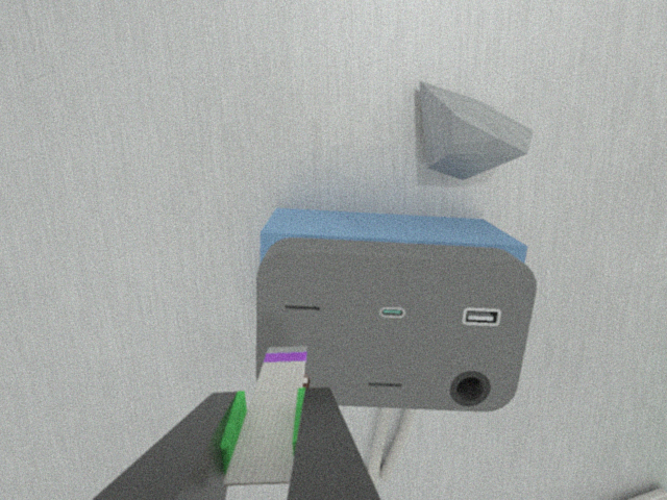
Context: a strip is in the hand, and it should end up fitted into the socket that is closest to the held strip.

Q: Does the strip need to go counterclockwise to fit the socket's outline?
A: No
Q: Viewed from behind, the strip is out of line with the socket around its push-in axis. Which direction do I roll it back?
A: Clockwise
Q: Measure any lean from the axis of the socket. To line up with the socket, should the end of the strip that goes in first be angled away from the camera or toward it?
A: toward
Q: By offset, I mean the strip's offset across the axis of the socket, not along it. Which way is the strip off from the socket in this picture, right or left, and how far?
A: Left, 2.6 mm
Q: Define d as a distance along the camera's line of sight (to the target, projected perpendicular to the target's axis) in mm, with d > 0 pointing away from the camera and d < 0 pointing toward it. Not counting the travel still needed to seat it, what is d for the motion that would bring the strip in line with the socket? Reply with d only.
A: -3.1
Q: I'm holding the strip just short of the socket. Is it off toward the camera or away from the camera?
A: It's off away from the camera.
